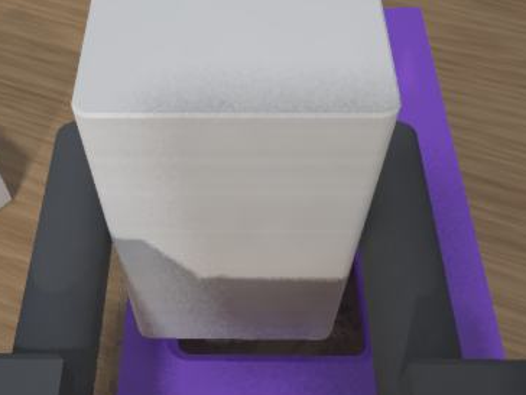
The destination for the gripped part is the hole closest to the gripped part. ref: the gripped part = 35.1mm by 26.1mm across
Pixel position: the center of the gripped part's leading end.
(234, 273)
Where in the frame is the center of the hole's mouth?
(270, 284)
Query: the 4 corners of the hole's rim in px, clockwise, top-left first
(182, 225), (354, 226), (369, 352), (175, 350)
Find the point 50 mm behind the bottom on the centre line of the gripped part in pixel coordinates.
(234, 101)
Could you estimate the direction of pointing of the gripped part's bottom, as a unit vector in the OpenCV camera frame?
[0.03, 0.59, 0.81]
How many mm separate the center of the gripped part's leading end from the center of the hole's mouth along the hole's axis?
4.5 mm
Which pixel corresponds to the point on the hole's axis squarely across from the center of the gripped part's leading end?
(271, 274)
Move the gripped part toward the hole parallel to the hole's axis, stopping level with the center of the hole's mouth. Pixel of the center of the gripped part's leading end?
(234, 284)
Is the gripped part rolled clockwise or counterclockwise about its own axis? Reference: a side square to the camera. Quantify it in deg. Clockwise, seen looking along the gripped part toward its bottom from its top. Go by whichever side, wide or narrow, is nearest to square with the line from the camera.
0°
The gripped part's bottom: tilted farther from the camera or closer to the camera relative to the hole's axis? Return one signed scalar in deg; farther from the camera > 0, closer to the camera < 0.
0
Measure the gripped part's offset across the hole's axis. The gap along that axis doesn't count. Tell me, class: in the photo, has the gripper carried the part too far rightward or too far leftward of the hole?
It has carried it too far leftward.
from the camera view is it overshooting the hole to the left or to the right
to the left
